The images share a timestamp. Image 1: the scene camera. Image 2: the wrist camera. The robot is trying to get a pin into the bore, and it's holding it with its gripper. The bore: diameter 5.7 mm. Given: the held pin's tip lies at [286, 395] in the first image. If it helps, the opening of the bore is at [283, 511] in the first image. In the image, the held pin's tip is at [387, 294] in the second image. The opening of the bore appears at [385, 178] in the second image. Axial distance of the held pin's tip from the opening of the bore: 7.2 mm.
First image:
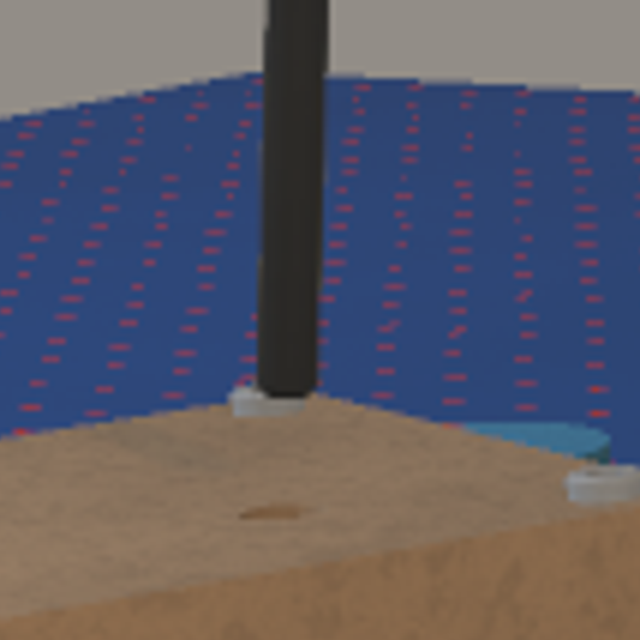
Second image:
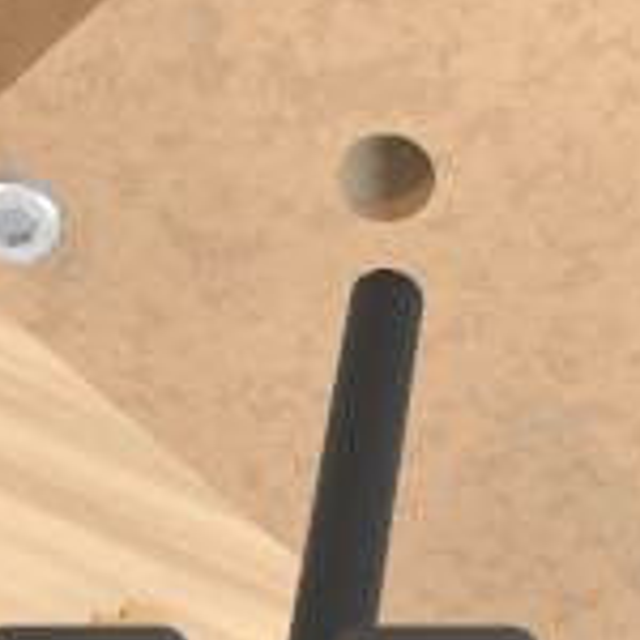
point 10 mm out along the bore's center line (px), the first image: [272, 361]
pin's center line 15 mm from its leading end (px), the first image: [292, 170]
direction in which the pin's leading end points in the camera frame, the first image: [-0.05, 0.99, 0.15]
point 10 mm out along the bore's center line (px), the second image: [387, 277]
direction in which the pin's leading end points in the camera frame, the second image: [0.09, -0.73, 0.68]
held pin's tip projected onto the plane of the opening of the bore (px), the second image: [386, 224]
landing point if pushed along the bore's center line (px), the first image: [294, 503]
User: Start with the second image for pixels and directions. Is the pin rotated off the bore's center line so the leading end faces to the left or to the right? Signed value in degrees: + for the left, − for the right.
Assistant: -6
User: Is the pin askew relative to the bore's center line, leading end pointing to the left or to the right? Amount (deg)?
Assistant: 6° right
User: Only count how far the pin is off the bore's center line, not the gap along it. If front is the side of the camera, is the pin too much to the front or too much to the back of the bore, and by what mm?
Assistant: Too much to the back, 3 mm.
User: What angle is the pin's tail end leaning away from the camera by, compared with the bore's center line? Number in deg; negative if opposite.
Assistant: -1
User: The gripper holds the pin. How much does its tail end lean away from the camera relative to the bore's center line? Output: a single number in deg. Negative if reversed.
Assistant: -1
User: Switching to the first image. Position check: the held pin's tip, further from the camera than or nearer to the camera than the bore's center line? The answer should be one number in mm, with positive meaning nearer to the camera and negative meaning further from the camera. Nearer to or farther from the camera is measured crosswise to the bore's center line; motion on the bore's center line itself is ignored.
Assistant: -3
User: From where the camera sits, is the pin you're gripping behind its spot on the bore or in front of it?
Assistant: Behind
